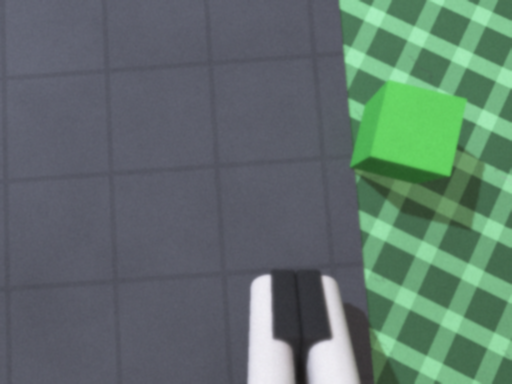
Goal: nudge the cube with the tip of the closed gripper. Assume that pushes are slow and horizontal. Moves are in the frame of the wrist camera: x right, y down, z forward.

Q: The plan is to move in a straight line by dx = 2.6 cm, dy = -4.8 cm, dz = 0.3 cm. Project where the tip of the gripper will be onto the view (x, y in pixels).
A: (376, 137)

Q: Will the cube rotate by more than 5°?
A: Yes

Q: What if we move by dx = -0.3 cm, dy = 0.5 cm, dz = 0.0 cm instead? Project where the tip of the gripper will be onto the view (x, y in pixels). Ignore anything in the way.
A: (283, 314)
